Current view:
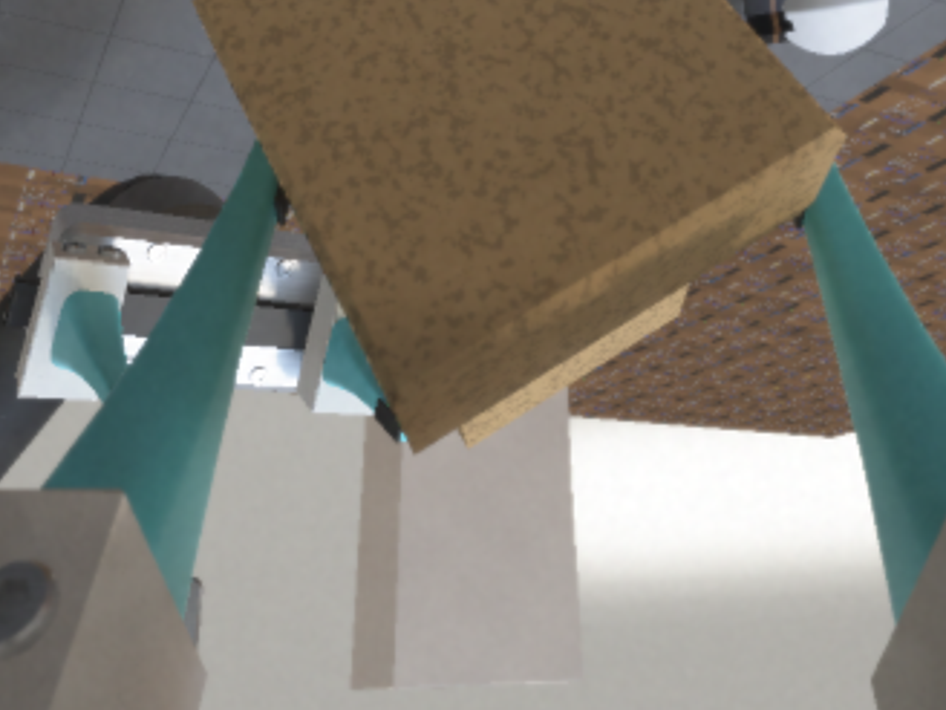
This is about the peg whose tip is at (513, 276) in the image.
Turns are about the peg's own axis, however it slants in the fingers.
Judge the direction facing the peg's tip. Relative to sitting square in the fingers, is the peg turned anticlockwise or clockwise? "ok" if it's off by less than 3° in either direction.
Clockwise
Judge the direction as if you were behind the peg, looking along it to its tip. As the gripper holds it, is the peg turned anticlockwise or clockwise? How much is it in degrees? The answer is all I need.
Anticlockwise, 32°
